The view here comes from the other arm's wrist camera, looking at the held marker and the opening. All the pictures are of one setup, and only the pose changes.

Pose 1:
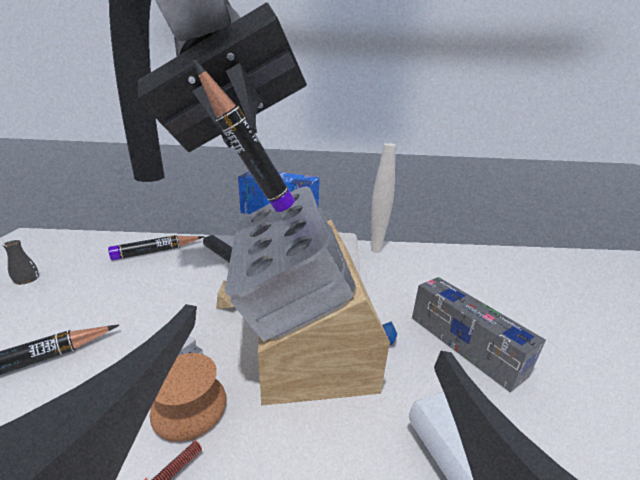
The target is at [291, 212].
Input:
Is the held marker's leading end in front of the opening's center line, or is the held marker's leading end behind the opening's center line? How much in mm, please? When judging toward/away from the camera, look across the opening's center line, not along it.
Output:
1.2 mm behind

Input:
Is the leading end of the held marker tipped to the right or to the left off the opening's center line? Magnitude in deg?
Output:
1° right

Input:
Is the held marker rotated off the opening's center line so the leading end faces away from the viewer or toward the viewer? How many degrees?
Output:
1° away

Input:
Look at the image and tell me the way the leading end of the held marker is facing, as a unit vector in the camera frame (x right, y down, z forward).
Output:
[0.45, 0.75, 0.48]

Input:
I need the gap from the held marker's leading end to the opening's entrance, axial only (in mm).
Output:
7.0

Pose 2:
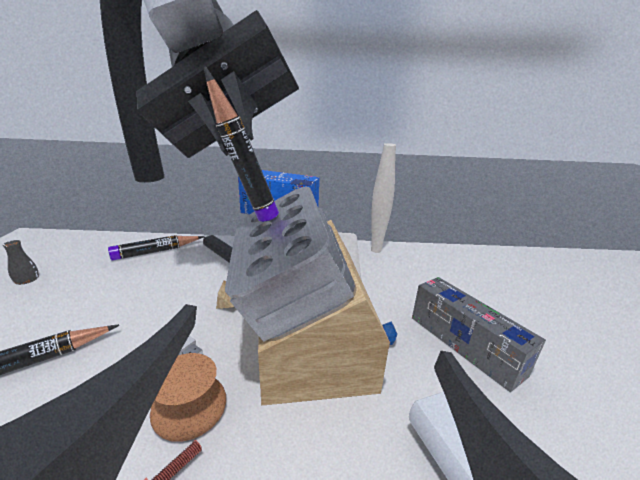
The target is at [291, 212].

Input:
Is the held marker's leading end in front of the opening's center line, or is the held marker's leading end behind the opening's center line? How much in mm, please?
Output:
11.4 mm behind

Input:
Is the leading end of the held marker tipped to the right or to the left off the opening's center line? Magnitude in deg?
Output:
9° left

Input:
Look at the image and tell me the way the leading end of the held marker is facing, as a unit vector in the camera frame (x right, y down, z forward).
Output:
[0.30, 0.83, 0.46]

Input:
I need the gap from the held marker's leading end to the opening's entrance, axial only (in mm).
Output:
3.0
